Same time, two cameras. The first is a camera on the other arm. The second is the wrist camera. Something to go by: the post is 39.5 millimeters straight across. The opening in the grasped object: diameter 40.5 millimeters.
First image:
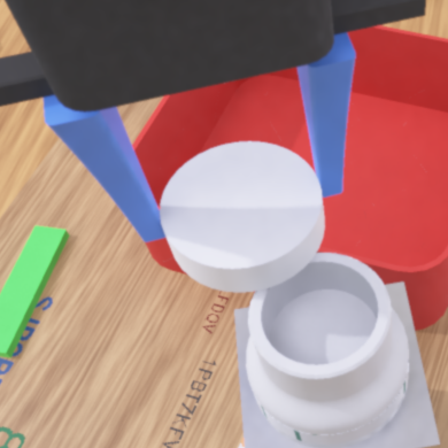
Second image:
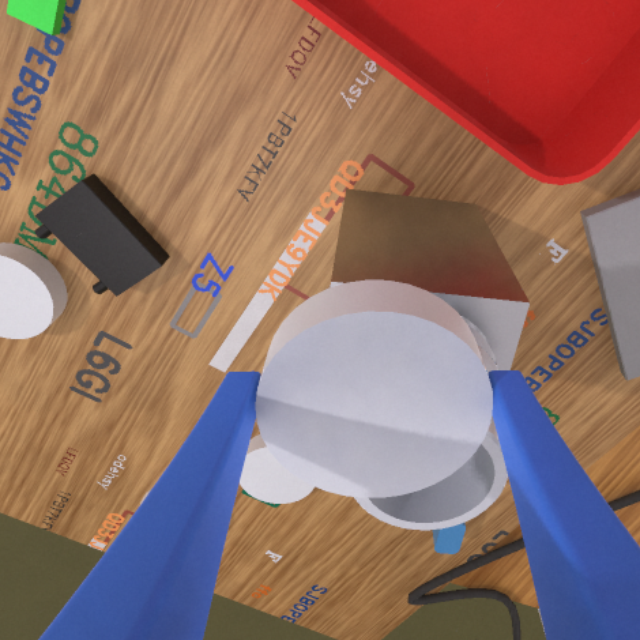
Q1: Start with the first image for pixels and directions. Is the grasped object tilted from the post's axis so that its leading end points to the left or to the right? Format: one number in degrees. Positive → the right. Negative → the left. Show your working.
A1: Leading end at (248, 227)
10 mm back along its center line: (242, 206)
If it were straight, that would be at (242, 207)
The difference has a component of 0.8 px to the right
At about 3.6 px/mm, that's 0.8 / 3.6 = 0.2 mm
Its tail end leans asin(0.2 / 10) = 1° that way, so its leading end points to the left
So: -1

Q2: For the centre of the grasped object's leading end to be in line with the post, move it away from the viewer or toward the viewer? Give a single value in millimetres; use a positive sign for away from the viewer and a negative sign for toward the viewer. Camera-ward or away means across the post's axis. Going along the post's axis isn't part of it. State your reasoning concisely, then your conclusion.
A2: The first image: leading end at (248, 227), post at (319, 310)
The second image: leading end at (373, 374), post at (428, 478)
Let g be the gap along the axis, d the offset away from the first image's camera, and s the offset to the right in the first image
s ≈ -13.8 mm
In the first image it looks 28.2 mm out along the axis: 0.49 g + 0.87 d + 0.06 s = 28.2
In the second image it looks -21.4 mm out along the axis: 0.75 g - 0.66 d + 0.1 s = -21.4
Solving: g = 1.8 mm, d = 32.4 mm
So: -32.4

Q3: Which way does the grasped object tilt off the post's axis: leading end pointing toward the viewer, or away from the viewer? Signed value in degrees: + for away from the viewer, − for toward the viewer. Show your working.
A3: Leading end at (248, 227)
10 mm back along its center line: (242, 206)
If it were straight, that would be at (242, 207)
The difference has a component of 0.3 px away from the viewer
At about 2.79 px/mm, that's 0.3 / 2.79 = 0.1 mm
Its tail end leans asin(0.1 / 10) = 1° that way, so its leading end points toward the viewer
So: -1

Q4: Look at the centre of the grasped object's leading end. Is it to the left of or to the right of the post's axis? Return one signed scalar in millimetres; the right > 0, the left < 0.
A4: -13.8
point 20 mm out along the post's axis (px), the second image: (437, 553)
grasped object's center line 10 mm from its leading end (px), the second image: (374, 405)
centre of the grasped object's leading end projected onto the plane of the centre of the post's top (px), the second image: (373, 369)
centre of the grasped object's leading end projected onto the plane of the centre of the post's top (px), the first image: (249, 230)
